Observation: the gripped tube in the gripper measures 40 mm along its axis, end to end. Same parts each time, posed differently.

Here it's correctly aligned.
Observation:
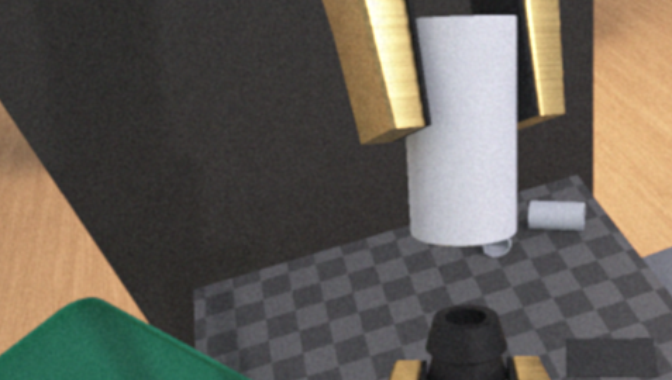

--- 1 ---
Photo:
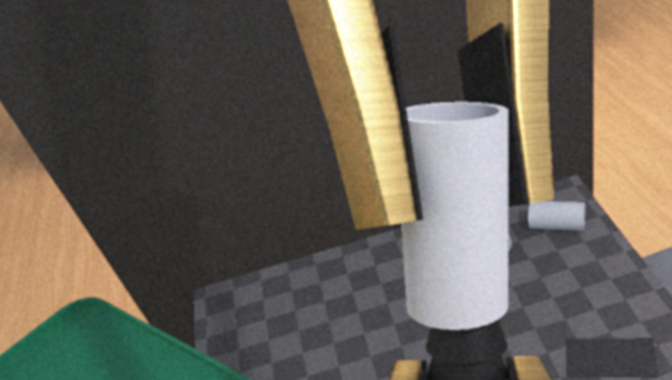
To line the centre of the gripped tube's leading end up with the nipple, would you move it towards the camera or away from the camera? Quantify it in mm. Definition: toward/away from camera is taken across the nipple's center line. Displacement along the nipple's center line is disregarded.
towards, 0.2 mm
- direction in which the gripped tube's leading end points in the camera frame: [0.03, 0.92, 0.40]

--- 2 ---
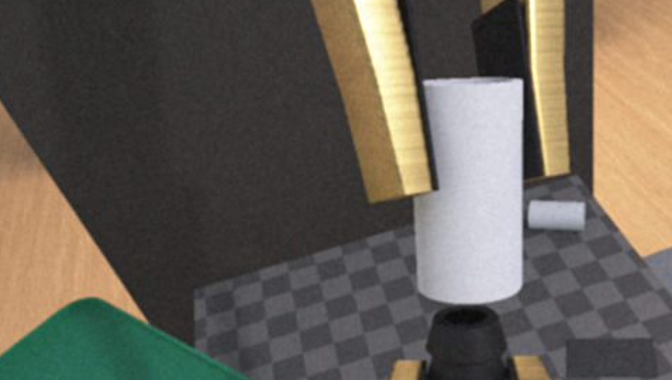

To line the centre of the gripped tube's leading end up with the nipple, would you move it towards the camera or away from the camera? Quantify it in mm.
away, 1.5 mm
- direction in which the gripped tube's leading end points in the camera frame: [0.03, 0.94, 0.33]

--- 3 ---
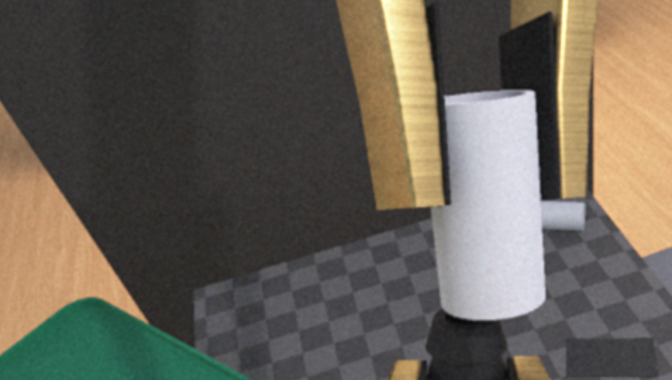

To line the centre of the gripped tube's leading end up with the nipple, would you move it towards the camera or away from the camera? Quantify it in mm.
away, 2.8 mm
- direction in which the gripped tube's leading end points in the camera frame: [0.09, 0.94, 0.33]

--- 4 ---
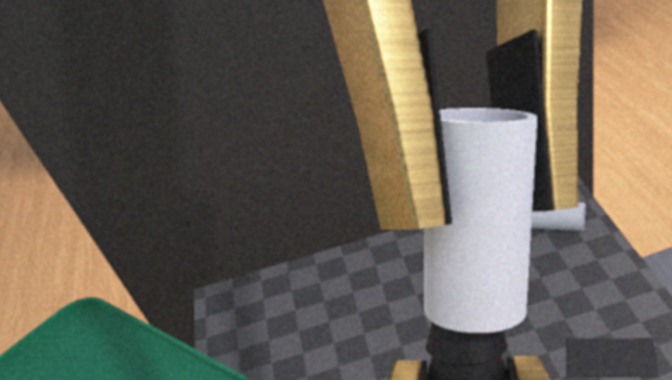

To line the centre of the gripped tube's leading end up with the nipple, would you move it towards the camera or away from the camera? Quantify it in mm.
away, 0.5 mm
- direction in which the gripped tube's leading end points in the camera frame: [-0.01, 0.94, 0.35]

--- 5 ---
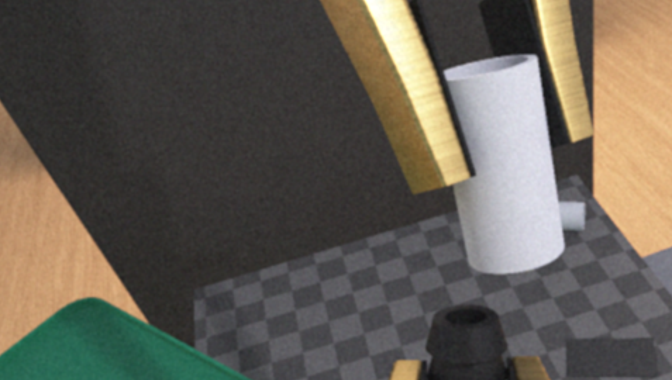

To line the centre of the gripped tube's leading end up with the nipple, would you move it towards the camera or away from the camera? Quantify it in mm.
towards, 11.2 mm
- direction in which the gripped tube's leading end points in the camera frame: [0.20, 0.89, 0.40]

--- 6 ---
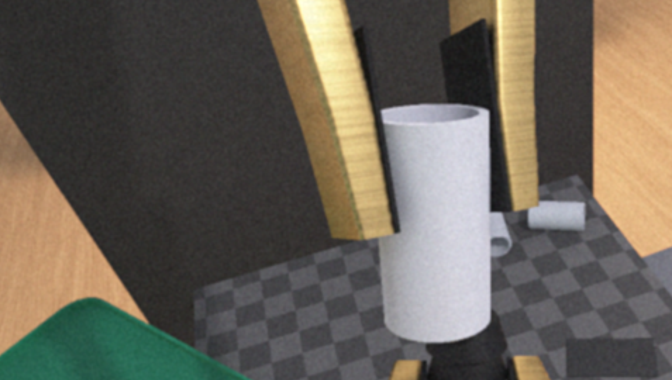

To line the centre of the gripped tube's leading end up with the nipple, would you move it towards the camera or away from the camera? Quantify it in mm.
away, 6.5 mm
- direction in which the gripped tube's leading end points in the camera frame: [0.03, 0.92, 0.39]

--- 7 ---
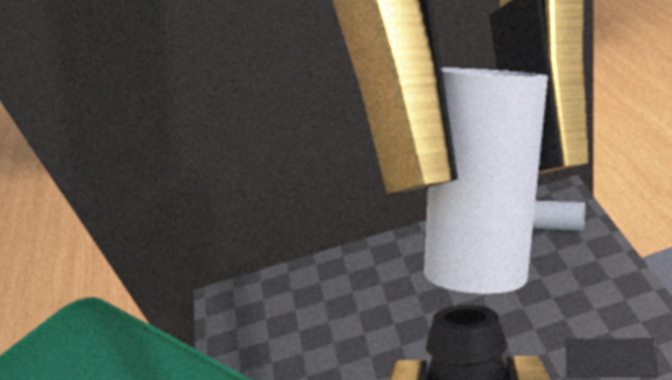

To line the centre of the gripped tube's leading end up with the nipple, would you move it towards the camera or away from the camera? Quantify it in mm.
0.0 mm
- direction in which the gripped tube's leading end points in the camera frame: [-0.06, 0.94, 0.33]
